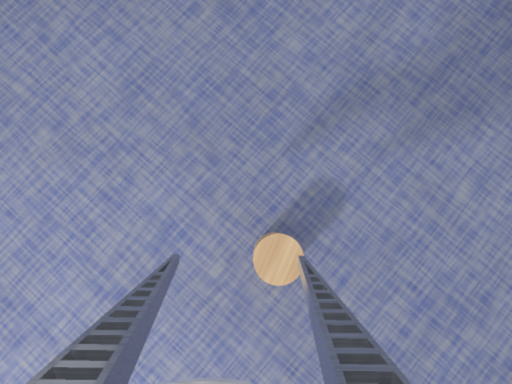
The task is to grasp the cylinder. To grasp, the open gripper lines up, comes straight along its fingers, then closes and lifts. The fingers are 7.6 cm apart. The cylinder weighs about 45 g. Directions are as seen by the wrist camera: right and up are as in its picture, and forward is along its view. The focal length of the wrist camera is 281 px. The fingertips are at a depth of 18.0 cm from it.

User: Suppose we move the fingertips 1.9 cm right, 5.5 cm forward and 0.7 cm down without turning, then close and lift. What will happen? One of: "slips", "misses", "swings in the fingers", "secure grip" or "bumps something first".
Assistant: secure grip

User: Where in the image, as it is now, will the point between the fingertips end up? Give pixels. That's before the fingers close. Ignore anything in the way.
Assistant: (265, 251)

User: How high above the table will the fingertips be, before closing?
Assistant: 4.6 cm
